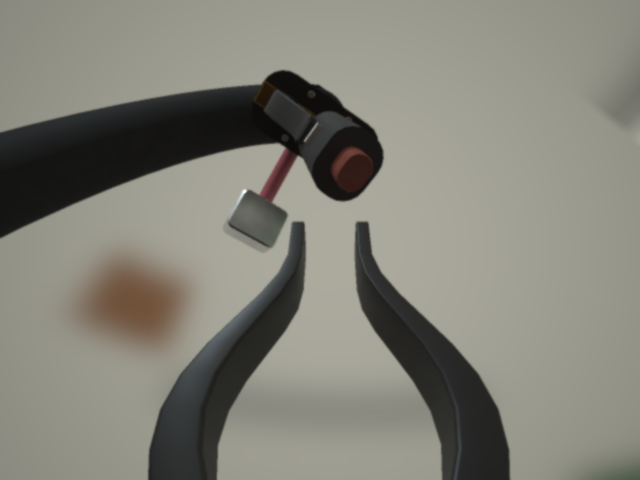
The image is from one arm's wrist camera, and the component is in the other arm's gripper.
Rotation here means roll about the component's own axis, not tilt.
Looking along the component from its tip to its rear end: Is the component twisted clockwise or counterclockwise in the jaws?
Clockwise
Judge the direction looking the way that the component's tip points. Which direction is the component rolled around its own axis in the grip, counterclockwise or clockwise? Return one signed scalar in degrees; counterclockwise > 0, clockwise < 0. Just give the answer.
4
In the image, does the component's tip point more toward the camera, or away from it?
Toward
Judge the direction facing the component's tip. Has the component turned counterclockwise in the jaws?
No
